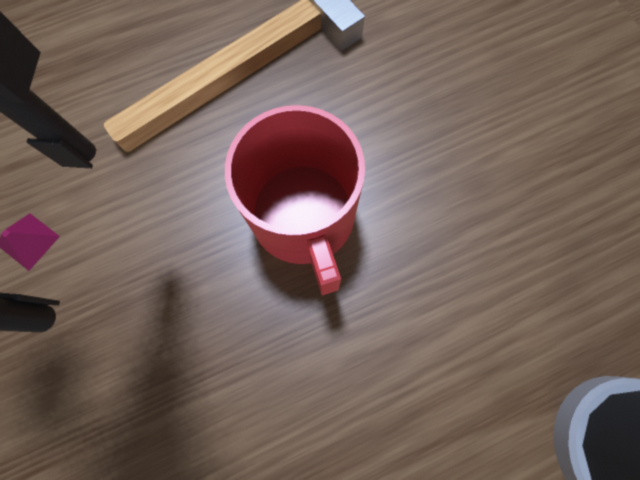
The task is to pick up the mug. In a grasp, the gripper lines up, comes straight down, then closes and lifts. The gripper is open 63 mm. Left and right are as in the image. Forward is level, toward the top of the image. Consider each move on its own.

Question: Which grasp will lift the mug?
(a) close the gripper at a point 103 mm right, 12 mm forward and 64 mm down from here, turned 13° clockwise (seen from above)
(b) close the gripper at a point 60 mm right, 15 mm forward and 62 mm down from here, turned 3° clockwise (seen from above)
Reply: (a)

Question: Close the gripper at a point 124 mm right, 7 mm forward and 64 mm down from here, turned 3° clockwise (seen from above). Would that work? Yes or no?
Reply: Yes

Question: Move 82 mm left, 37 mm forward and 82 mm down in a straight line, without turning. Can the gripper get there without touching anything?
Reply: Yes

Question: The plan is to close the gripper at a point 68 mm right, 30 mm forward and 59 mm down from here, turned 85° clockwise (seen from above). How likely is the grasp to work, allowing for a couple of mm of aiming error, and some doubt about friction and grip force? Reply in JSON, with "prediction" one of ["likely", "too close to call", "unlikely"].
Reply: {"prediction": "likely"}

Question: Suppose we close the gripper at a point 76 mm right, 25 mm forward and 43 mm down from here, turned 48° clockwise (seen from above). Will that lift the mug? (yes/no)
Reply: yes

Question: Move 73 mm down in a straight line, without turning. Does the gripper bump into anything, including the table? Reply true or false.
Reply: false

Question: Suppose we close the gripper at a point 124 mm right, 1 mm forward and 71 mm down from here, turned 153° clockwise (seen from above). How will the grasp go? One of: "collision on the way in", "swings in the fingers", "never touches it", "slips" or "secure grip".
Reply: secure grip

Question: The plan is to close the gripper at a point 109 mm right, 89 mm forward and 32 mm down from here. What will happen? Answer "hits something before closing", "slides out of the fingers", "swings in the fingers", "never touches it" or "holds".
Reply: never touches it

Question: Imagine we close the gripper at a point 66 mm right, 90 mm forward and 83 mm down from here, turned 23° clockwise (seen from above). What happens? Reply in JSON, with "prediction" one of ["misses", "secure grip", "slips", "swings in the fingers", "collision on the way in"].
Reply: {"prediction": "misses"}

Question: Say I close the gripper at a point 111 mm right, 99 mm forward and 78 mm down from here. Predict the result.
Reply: It's held firmly, and lifts cleanly.
